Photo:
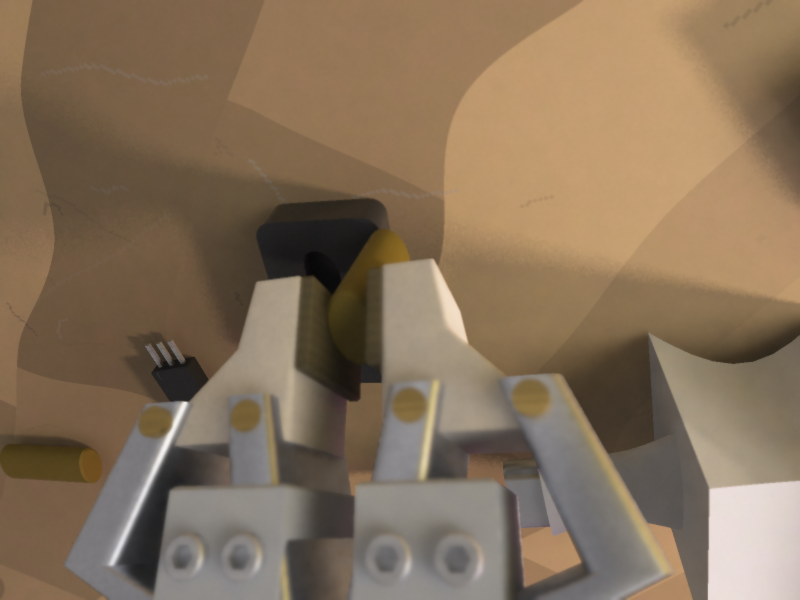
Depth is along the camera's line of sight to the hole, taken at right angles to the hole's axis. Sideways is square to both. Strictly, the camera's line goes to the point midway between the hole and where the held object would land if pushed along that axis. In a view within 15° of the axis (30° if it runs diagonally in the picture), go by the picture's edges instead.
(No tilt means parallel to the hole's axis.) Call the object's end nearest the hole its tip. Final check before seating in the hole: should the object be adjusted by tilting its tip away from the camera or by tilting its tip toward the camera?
It should be adjusted by tilting its tip 5° toward the camera.

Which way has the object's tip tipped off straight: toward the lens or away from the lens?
Away from the lens, by 5°.

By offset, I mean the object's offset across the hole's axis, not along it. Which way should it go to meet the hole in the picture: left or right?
Left

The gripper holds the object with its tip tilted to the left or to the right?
The tip is tilted to the right.

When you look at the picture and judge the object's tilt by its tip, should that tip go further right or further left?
The tip should go further left.

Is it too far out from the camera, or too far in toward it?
Too far in toward the camera, 12 mm.

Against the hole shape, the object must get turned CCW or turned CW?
CW

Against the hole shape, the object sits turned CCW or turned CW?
CCW

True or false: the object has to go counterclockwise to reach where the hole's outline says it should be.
False.
